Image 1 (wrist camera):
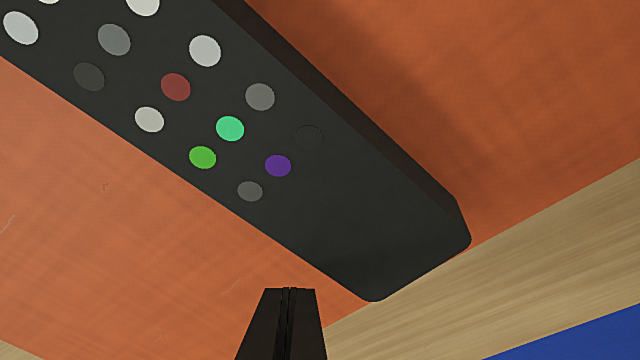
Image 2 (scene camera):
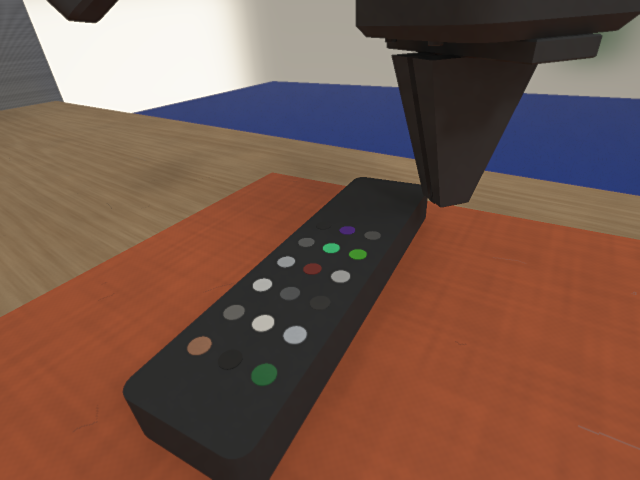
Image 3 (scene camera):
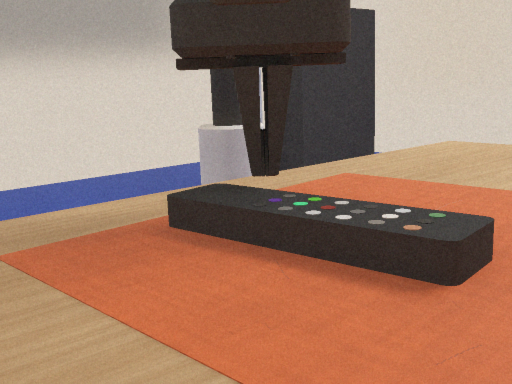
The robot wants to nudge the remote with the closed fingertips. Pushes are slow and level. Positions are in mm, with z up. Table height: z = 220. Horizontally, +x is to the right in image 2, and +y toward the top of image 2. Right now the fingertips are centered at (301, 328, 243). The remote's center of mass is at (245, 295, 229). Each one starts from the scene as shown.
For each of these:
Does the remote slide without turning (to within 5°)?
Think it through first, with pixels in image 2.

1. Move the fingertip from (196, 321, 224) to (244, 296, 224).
Center of mass: (327, 270)
Path: (229, 251) to (325, 278)
The line of the push goes through the center of mass.
That leaves almost no lever to turn it.
Answer: Yes.

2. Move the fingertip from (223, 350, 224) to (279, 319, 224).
Center of mass: (327, 270)
Path: (287, 220) to (399, 244)
Looking along the push, its line passes 38 mm left of the center of mass.
Pushing on the left turns it clockwise.
Answer: No.
